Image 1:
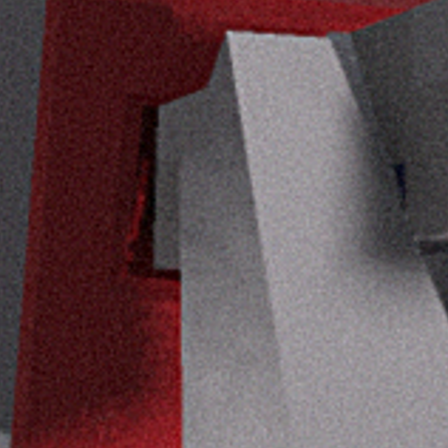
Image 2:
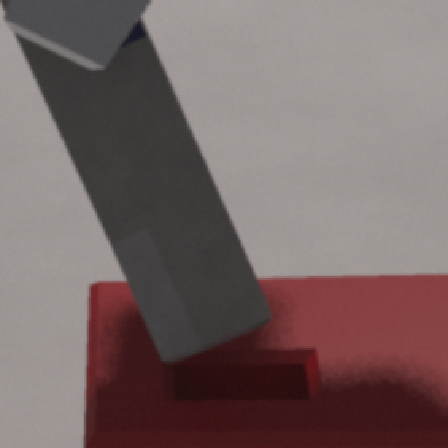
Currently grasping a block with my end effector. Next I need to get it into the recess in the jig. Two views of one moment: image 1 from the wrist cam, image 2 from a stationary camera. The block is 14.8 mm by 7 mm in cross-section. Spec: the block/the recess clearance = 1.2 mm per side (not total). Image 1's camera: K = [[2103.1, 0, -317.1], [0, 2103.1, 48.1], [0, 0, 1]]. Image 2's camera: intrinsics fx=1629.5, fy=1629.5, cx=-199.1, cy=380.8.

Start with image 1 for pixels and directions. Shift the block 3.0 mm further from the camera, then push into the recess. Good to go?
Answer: Not yet. Swing the block's back end 15° to the left and 26° further from the camera, pivoting on its leading end. Then make that move, and slide it straight in.
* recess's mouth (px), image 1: (183, 201)
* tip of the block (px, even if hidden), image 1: (191, 190)
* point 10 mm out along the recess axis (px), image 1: (175, 235)
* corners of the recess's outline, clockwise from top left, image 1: (141, 109), (244, 120), (226, 293), (125, 280)
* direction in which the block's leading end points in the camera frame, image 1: [-0.05, 0.13, 0.99]
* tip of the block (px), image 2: (219, 339)
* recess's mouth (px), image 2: (241, 374)
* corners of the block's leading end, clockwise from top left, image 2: (172, 353), (266, 315), (267, 324), (171, 363)
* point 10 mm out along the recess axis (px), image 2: (243, 309)
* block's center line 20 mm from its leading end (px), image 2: (157, 201)
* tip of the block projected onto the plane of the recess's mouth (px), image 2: (218, 371)
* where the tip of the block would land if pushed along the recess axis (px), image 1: (195, 174)

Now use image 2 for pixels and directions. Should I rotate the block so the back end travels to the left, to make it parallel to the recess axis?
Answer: no
